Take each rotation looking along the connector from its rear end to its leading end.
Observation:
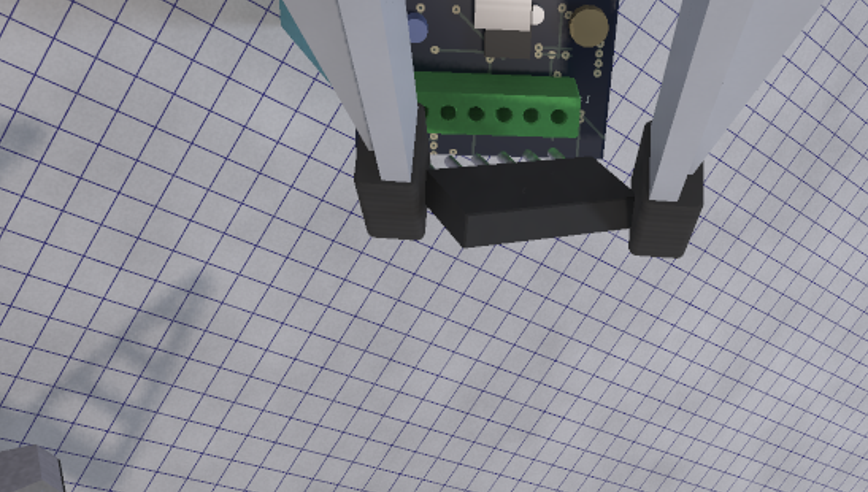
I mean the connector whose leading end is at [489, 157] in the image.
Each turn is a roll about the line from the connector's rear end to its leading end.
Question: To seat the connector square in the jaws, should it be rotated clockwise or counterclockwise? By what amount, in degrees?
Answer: Counterclockwise, 3°
